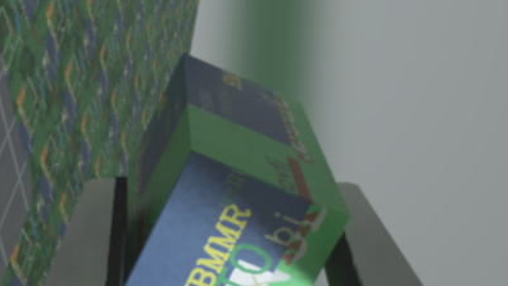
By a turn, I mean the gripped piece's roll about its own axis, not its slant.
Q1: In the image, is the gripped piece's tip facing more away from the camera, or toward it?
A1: Away
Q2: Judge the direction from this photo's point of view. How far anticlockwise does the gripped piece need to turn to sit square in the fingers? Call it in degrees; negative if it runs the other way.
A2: 24
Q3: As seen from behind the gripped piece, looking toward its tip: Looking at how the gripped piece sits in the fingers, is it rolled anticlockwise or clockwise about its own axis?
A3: Clockwise
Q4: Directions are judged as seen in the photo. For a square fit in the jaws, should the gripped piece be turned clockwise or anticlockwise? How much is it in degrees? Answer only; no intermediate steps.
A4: Anticlockwise, 24°
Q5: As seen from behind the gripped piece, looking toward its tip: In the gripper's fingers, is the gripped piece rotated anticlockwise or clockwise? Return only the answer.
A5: Clockwise
